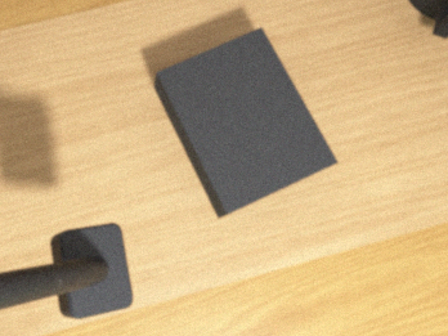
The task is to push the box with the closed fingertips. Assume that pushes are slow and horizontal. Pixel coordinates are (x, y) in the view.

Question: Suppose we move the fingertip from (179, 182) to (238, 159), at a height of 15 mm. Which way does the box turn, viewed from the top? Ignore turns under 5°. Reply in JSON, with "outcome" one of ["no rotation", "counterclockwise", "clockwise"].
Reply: {"outcome": "counterclockwise"}
